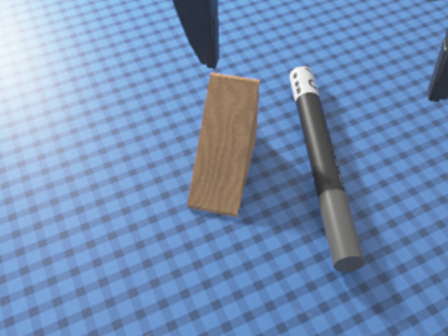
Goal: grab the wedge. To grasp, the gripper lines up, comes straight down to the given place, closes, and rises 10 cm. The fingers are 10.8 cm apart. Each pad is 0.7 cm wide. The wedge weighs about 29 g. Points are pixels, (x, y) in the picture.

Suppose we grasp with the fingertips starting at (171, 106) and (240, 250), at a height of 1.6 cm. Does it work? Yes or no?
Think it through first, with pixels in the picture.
Way in: clear.
The fingers overlap it by 0.9 cm from their tips.
They meet a corner or a slope.
That's too steep for friction to hold.
Answer: No
